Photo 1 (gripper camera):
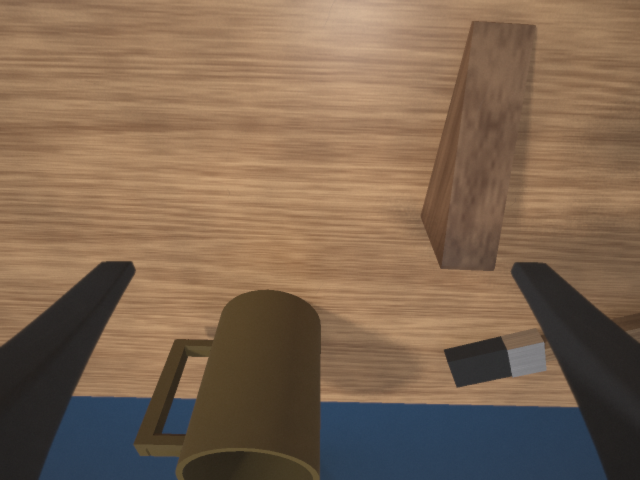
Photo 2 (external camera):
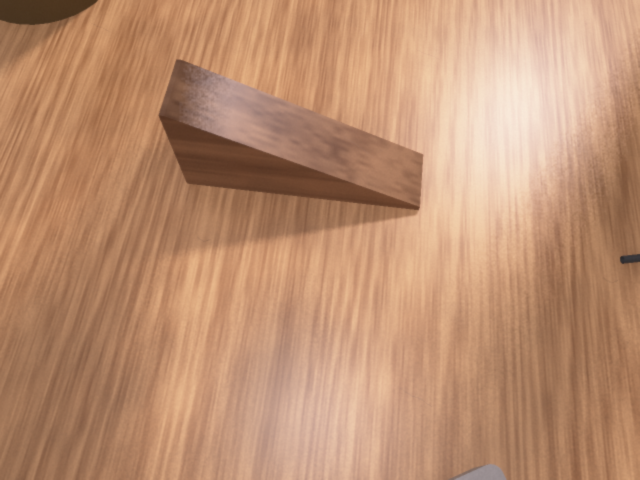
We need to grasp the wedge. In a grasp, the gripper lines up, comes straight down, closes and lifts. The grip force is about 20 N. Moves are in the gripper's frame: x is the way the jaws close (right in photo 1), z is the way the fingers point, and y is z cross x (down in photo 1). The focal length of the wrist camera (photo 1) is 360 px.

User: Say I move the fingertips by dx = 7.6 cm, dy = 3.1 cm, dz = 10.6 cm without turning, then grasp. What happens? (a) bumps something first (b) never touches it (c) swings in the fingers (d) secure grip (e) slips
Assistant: d

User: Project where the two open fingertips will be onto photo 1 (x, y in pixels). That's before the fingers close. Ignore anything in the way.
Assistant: [377, 178] and [553, 178]

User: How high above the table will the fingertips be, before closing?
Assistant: 0.8 cm

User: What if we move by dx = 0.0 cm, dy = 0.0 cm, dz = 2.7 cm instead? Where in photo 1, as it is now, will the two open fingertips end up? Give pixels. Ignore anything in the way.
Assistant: [171, 206] and [475, 207]

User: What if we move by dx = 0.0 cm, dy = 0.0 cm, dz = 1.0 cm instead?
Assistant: [150, 240] and [496, 241]

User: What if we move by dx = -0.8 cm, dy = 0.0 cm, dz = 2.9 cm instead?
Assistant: [147, 203] and [446, 203]

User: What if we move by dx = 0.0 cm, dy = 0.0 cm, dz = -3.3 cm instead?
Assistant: [54, 393] and [592, 396]
